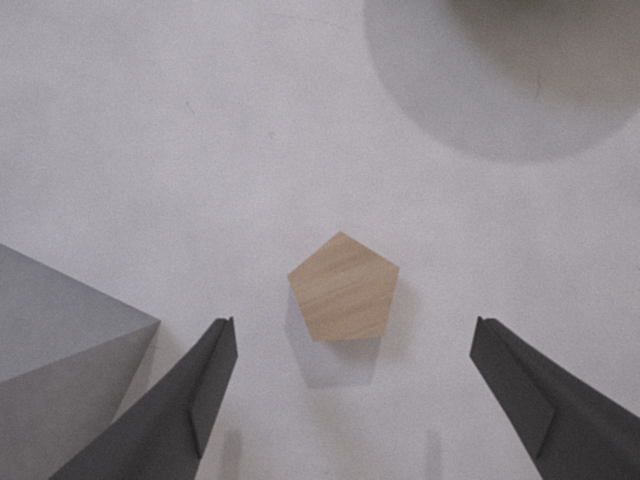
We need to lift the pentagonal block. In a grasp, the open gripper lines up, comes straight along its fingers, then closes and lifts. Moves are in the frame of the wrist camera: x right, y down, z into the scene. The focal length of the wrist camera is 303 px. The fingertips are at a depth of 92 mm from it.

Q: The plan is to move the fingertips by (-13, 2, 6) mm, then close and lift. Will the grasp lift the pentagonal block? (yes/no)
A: no
